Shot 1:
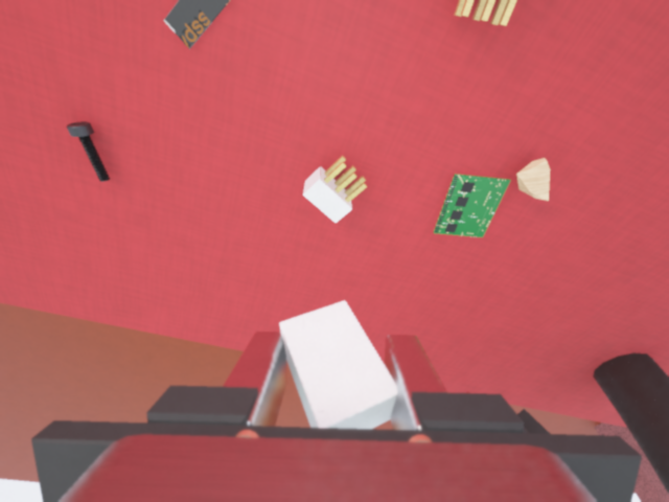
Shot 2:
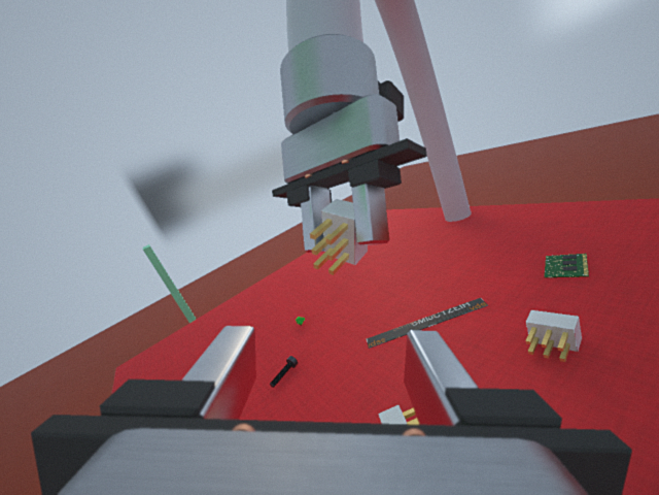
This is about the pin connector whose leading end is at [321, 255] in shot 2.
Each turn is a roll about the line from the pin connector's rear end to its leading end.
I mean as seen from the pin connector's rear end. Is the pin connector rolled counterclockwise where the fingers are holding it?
Yes

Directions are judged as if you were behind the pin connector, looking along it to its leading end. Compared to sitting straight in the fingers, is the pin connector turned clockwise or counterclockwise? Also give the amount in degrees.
Counterclockwise, 25°

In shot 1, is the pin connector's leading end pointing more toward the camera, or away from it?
Away

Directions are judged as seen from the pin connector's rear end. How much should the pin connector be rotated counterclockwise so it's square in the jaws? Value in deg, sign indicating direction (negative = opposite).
-25
